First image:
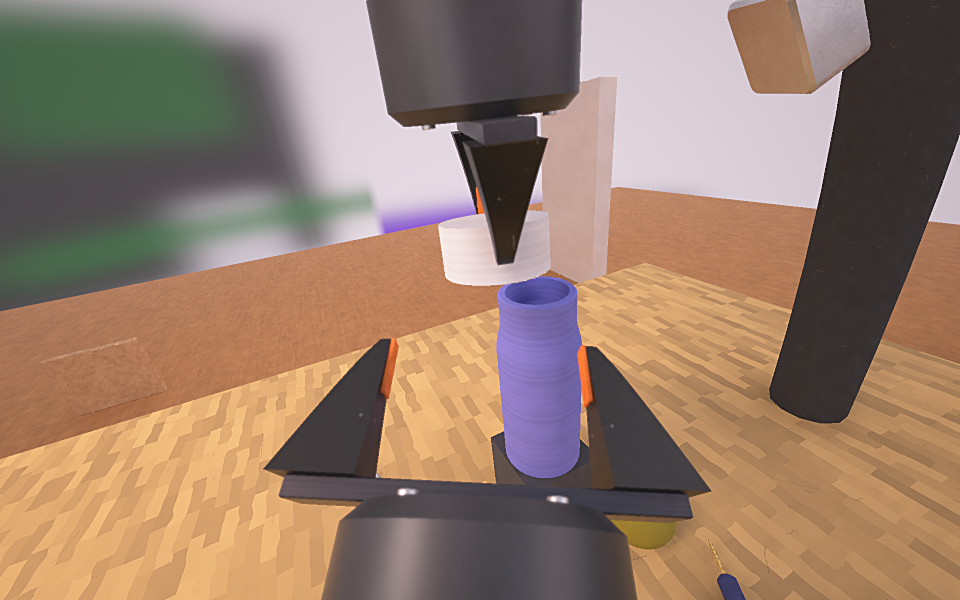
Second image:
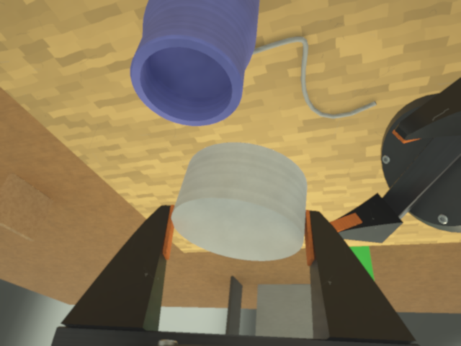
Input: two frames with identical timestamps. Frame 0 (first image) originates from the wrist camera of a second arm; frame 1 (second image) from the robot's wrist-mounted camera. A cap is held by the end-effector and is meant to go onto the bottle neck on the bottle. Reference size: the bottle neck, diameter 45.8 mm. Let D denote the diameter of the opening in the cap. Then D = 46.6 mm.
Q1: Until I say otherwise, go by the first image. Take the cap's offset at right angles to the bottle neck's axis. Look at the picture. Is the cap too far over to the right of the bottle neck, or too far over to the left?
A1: left
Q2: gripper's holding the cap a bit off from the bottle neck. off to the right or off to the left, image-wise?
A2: to the left
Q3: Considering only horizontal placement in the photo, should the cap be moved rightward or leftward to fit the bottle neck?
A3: It should be moved rightward.
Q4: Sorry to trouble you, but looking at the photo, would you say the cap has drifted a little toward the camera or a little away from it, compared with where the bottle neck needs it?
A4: toward
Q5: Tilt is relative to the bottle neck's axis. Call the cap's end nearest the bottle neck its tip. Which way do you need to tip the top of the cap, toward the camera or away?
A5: toward
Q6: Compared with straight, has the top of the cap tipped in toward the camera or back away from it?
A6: It has tipped 5 degrees back away from the camera.
